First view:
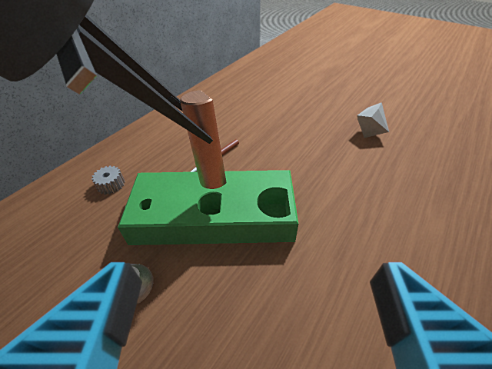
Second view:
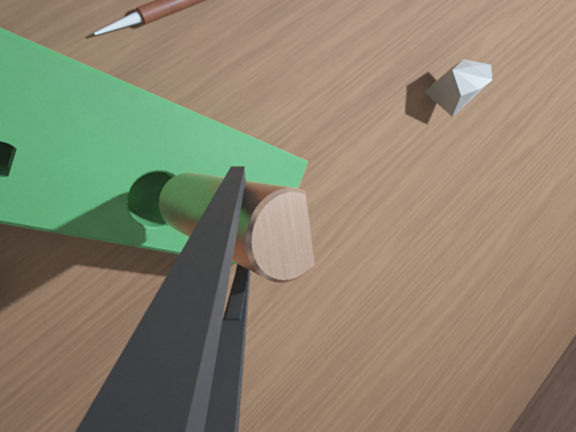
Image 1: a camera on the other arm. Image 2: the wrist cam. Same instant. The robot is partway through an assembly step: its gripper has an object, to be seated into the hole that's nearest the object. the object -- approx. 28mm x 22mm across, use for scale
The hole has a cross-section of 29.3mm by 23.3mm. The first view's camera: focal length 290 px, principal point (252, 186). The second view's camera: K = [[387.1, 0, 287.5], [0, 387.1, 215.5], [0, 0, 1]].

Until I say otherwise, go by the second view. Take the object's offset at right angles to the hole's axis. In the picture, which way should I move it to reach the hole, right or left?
left

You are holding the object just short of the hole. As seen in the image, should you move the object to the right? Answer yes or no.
No

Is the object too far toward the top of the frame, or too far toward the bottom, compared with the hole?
Too far toward the top

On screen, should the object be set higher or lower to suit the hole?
lower

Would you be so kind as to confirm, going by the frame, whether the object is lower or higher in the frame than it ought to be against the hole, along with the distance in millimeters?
Higher, 4.3 mm

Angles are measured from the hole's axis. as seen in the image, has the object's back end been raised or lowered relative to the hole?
it's been raised.

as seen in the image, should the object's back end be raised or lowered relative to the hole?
it should be lowered.

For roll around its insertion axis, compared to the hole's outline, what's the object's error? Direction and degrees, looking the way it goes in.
Counterclockwise 29°
